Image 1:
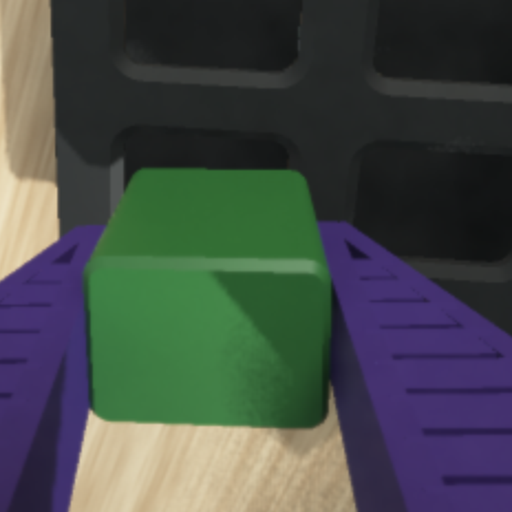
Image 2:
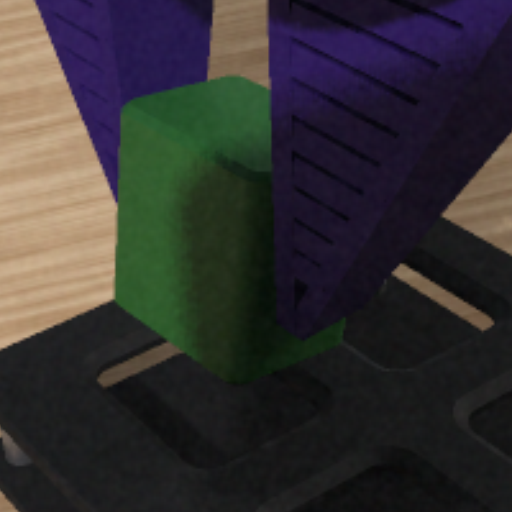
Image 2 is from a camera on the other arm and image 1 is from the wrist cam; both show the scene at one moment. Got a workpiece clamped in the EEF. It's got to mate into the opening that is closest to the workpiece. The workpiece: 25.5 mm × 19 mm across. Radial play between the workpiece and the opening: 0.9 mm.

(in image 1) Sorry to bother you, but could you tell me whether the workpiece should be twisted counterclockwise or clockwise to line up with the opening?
Clockwise

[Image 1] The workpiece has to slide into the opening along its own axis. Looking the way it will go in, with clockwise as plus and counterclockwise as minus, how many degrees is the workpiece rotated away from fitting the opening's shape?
-3°

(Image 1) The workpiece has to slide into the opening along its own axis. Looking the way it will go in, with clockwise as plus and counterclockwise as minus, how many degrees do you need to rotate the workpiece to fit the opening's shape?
+3°

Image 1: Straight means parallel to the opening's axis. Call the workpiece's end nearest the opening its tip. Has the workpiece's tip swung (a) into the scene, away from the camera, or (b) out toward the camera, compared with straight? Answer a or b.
a

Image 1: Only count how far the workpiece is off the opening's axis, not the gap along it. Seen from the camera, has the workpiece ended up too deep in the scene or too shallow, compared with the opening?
Too shallow

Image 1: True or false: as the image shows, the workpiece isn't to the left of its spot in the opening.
True

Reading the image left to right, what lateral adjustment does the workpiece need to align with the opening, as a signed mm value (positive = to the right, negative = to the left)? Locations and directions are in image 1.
-3 mm

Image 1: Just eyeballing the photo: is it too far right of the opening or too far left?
It's too far right.
